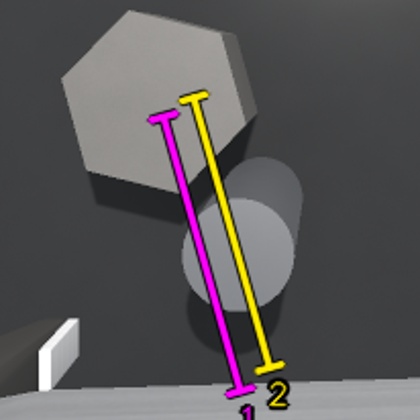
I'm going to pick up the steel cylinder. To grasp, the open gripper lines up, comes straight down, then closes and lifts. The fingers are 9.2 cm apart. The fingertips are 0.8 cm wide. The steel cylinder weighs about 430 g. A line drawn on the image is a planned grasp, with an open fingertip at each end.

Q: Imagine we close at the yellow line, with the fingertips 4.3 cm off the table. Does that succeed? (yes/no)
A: yes
